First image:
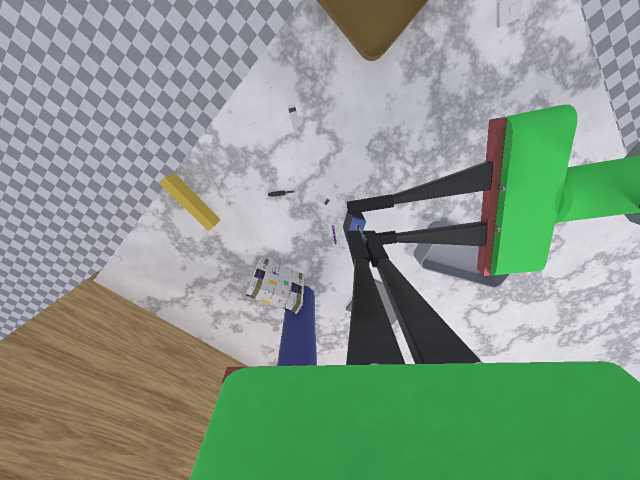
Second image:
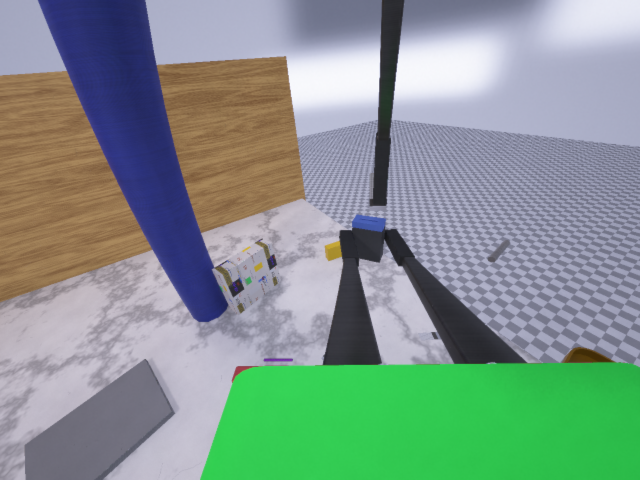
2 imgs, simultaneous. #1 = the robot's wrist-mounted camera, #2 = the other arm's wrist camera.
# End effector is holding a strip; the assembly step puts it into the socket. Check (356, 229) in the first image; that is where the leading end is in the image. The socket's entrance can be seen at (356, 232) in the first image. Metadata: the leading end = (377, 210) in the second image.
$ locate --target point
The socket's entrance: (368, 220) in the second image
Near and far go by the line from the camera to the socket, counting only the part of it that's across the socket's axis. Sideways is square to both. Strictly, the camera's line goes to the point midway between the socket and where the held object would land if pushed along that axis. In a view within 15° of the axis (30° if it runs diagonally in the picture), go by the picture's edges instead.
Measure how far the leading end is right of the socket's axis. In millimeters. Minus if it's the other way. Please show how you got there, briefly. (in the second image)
Leading end at (377, 210), socket at (368, 220)
Gap along the axis ≈ 7.2 mm
Pushed straight in, it lands at (377, 219)
Its miss has a component of 8.2 px right
Scale that way ≈ 1.37 px/mm
Offset = 8.2 / 1.37 = 6.0 mm
Answer: 6.0
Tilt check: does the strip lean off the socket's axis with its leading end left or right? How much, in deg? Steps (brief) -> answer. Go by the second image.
Leading end at (377, 210)
10 mm back along its center line: (378, 198)
If it were straight, that would be at (378, 197)
The difference has a component of 0.4 px left
At about 1.46 px/mm, that's 0.4 / 1.46 = 0.3 mm
Its back end leans asin(0.3 / 10) = 2° that way, so its leading end points right
Answer: Right, 2 degrees
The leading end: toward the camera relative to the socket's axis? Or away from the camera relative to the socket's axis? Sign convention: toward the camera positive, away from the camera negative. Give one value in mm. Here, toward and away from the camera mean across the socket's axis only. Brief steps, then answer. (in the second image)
The second image: leading end at (377, 210), socket at (368, 220)
The first image: leading end at (356, 229), socket at (356, 232)
Let g be the gap along the axis, d the offset away from the second image's camera, and s the offset to the right in the second image
s ≈ 6.0 mm
In the second image it looks 7.0 mm out along the axis: 0.86 g + 0.51 d - 0.01 s = 7.0
In the first image it looks 0.7 mm across the axis (right is positive): -0.93 d + 0.37 s = 0.7
Solving: g = 7.2 mm, d = 1.6 mm
Answer: -1.6
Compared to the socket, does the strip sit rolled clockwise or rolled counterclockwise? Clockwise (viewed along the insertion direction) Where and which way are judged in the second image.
Counterclockwise
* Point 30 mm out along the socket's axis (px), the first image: (362, 248)
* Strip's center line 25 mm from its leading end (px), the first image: (364, 244)
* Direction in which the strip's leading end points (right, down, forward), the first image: [-0.12, -0.48, 0.87]
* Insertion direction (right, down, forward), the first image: [-0.02, -0.46, 0.89]
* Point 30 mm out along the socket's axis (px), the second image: (370, 181)
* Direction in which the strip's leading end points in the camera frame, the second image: [0.13, 0.75, 0.64]
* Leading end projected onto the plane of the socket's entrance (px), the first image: (354, 225)
